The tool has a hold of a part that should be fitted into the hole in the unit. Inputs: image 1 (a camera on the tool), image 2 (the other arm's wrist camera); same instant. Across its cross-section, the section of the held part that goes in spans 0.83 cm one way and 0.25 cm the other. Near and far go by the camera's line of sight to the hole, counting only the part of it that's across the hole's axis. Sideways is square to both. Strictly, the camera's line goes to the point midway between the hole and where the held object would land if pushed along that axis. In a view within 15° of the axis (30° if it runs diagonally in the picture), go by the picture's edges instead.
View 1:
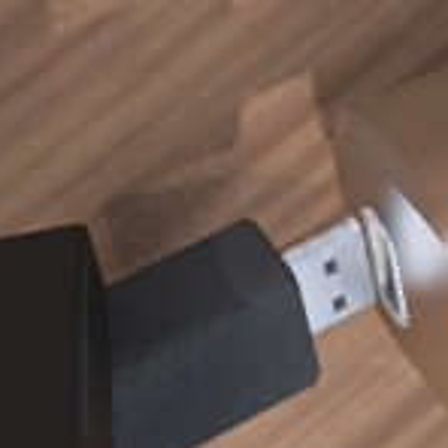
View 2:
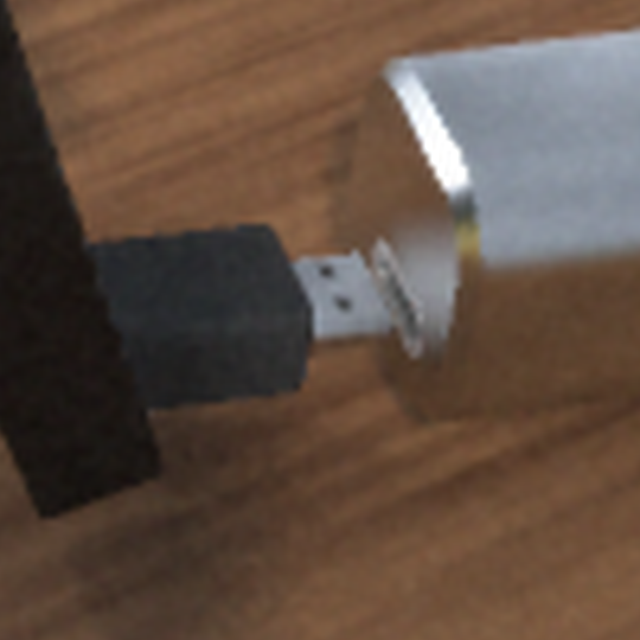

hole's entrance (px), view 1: (384, 266)
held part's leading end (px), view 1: (363, 256)
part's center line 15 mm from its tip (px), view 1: (193, 343)
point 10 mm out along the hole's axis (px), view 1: (271, 320)
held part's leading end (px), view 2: (375, 295)
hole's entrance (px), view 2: (398, 298)
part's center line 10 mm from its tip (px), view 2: (247, 310)
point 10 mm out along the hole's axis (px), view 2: (270, 316)
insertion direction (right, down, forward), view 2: [0.96, -0.10, 0.25]
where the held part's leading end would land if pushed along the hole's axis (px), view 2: (391, 293)
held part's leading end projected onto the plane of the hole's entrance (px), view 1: (378, 249)
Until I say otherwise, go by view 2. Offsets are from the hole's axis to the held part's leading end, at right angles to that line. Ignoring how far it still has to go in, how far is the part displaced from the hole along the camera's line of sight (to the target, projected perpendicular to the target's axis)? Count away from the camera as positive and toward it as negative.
+1 mm
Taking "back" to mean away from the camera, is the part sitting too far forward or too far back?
too far back
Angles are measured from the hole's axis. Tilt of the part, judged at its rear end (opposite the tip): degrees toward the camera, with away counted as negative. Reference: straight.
1.7°
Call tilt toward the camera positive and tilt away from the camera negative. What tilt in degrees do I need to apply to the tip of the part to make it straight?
+1.7°
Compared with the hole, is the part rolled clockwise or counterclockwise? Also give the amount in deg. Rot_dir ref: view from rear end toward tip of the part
0.8° counterclockwise
